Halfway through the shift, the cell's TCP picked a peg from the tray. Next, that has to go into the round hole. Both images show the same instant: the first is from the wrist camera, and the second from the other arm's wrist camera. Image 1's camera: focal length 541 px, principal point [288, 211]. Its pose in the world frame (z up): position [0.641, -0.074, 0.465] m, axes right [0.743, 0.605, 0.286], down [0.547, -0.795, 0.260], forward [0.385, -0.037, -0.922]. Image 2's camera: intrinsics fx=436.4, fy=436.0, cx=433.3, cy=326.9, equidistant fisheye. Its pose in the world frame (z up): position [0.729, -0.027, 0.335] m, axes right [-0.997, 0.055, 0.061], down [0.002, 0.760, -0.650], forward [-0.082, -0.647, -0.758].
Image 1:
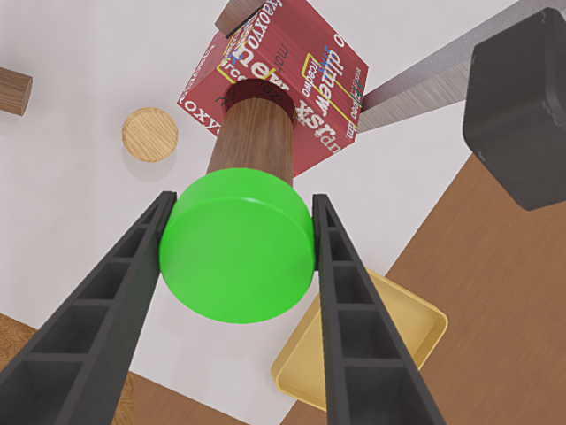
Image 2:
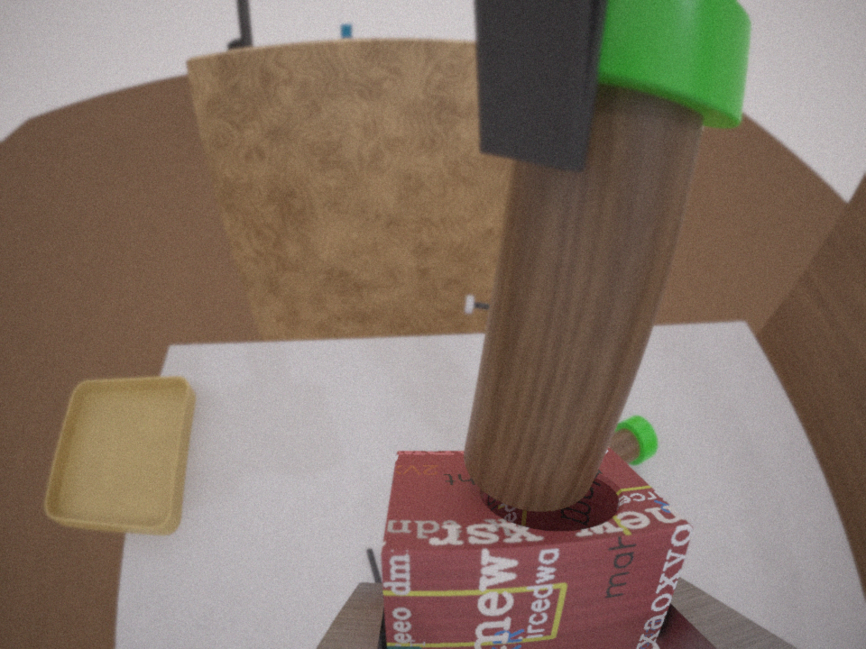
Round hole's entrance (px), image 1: [259, 111]
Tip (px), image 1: [256, 133]
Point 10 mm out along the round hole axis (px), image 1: [253, 126]
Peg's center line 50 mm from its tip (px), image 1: [248, 190]
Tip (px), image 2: [529, 460]
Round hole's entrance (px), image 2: [552, 492]
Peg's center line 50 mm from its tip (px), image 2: [587, 243]
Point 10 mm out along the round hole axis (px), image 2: [556, 451]
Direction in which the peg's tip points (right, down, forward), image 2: [-0.10, 0.89, 0.45]
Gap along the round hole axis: 6.3 mm
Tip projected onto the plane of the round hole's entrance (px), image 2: [527, 484]
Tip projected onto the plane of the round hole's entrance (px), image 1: [260, 123]
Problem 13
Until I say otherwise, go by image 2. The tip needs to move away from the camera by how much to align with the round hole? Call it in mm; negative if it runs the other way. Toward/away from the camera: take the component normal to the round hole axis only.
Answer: -3.0
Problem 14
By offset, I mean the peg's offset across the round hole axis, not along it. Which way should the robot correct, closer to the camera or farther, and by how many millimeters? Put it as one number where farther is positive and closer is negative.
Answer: -3.0 mm
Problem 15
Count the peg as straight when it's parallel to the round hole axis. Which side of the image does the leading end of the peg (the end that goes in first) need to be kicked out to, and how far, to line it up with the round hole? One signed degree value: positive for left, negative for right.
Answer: -10°
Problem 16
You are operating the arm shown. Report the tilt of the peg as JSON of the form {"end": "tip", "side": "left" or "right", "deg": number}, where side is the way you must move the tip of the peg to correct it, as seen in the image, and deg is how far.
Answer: {"end": "tip", "side": "right", "deg": 10}
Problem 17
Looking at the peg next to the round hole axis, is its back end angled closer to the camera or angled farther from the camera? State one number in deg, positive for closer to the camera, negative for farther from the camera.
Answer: 19
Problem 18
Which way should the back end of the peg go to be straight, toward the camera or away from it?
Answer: Away from the camera, by 19°.
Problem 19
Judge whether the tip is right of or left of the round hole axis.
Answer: Left
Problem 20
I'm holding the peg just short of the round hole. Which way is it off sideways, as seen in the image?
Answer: Left.
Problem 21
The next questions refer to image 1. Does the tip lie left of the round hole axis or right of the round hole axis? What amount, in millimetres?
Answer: Right, 2.3 mm
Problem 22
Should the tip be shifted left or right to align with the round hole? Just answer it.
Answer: Left
